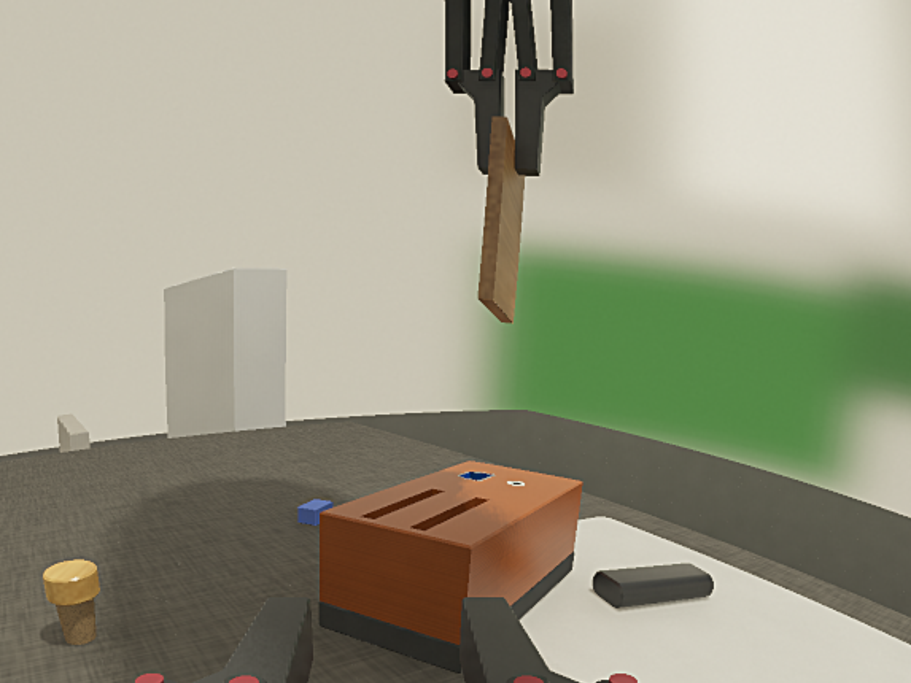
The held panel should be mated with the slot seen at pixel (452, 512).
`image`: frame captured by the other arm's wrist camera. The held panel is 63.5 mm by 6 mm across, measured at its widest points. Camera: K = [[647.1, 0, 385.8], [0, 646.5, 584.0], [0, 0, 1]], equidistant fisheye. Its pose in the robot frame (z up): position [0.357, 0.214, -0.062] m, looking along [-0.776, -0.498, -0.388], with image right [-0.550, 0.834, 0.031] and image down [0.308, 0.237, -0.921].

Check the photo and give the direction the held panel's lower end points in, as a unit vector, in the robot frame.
[0.12, 0.01, -0.99]
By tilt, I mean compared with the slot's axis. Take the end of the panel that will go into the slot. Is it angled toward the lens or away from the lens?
Toward the lens
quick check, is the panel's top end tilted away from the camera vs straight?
yes
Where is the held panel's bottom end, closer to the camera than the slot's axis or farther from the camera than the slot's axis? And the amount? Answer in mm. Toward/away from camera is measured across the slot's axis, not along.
Can't tell exactly from this view: somewhere between 8.0 mm closer and 3.0 mm farther. A closer look or another angle would help.
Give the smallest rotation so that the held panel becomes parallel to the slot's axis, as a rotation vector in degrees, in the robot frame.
[-1, 7, 0]
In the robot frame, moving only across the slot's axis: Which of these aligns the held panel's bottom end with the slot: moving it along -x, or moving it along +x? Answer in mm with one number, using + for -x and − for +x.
-1.2
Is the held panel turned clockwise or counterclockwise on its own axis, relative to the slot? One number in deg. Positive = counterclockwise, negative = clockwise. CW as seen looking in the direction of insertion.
15.1
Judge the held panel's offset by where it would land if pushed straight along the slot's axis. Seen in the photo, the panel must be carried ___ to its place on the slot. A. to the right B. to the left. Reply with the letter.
B
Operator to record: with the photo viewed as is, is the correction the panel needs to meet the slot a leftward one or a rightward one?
Leftward
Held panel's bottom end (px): (497, 312)
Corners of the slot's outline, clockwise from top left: (408, 527), (476, 497), (489, 499), (424, 531)
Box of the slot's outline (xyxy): [408, 497, 489, 531]
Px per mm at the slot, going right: 2.2
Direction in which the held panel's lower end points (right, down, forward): [-0.09, 0.95, 0.29]
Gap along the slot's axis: 91.9 mm
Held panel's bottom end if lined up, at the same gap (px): (464, 310)
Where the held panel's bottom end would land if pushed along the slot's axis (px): (483, 518)
